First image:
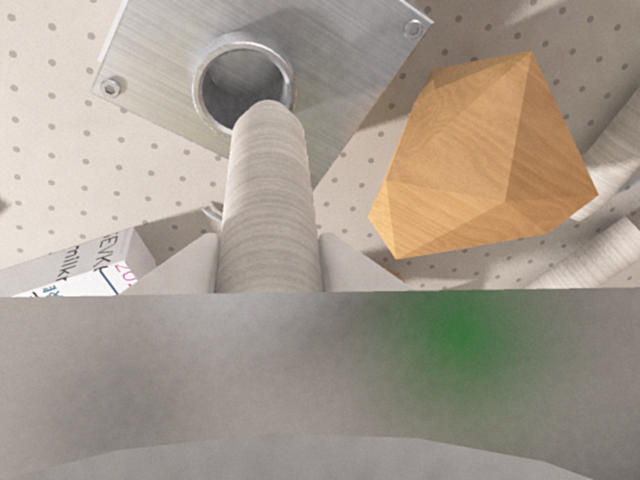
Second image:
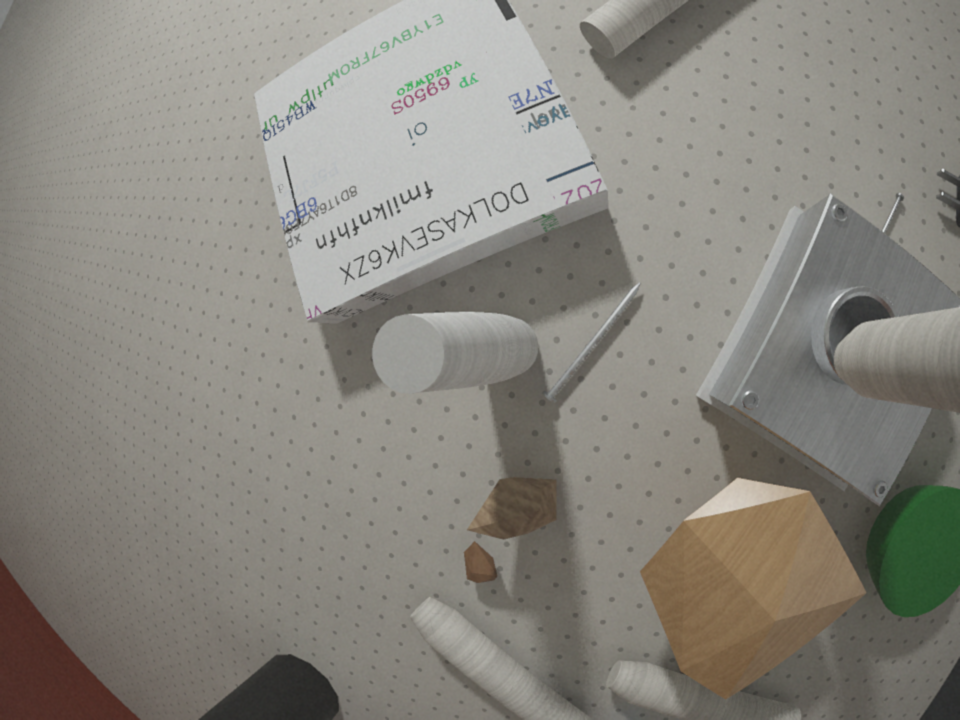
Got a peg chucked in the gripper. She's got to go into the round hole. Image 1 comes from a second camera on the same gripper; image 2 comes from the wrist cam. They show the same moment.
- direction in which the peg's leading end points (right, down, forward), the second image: [0.27, 0.00, 0.96]
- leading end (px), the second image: (852, 360)
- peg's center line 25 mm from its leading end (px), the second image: (892, 360)

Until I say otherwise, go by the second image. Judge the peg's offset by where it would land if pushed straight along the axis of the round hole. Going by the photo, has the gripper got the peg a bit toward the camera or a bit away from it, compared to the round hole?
A bit toward the camera, 7.3 mm.
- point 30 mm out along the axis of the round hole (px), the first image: (246, 136)

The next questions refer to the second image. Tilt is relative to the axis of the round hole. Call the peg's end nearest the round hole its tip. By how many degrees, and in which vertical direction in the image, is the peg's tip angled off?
2° down

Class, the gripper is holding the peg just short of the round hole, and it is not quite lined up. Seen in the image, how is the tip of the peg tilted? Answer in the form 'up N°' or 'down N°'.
down 2°
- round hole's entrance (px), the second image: (865, 336)
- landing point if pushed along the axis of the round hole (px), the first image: (268, 116)
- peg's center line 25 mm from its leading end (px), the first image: (269, 157)
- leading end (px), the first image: (268, 121)
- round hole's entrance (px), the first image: (245, 94)
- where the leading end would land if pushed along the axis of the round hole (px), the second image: (847, 359)
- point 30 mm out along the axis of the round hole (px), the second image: (913, 336)

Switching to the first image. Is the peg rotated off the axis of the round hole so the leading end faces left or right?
right
